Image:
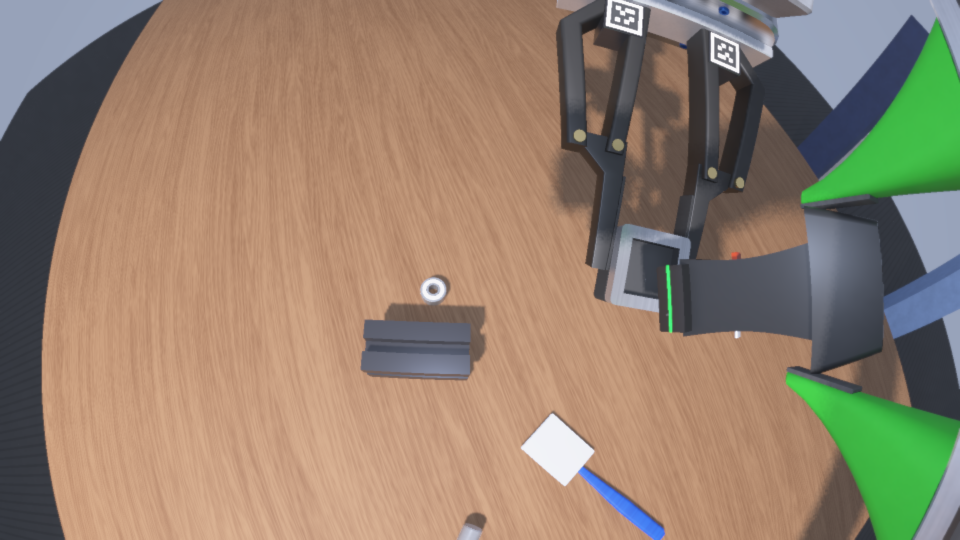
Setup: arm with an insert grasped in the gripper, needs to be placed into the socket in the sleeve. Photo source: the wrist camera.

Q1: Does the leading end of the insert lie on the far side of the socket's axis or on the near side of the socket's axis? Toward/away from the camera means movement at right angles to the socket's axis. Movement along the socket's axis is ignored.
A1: near side
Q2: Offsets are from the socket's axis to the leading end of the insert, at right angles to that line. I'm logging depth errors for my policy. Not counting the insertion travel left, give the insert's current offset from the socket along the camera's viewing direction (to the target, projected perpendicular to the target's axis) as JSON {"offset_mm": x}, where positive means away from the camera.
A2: {"offset_mm": -5.2}
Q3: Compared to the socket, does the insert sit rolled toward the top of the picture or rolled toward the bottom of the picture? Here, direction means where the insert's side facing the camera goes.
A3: down
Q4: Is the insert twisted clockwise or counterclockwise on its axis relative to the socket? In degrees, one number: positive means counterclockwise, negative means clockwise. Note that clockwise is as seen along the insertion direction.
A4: +12
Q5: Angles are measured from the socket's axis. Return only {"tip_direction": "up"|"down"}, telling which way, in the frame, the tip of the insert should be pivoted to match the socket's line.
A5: {"tip_direction": "up"}
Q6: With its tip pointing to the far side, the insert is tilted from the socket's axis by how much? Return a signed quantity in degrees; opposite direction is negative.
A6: -28
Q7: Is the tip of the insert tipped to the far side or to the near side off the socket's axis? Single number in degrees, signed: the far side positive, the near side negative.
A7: -28
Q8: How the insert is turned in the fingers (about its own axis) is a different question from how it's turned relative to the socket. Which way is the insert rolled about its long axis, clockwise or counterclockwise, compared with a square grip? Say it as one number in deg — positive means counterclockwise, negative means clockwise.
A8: +4
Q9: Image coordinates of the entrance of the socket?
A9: (652, 270)
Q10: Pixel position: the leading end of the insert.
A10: (674, 297)
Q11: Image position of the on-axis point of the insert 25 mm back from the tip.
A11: (750, 293)
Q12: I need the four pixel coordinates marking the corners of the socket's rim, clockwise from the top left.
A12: (632, 237), (679, 248), (671, 302), (623, 293)
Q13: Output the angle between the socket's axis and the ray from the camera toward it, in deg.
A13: 25°
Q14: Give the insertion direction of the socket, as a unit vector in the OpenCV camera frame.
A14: [0.03, -0.01, 1.00]
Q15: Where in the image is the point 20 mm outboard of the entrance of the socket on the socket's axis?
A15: (678, 271)
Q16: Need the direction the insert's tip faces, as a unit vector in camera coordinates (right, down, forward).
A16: [-0.45, 0.08, 0.89]
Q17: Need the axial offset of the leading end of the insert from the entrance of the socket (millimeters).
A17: 28.7 mm
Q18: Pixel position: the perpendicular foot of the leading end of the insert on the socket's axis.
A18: (691, 271)
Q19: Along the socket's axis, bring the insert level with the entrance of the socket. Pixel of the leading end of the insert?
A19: (638, 290)
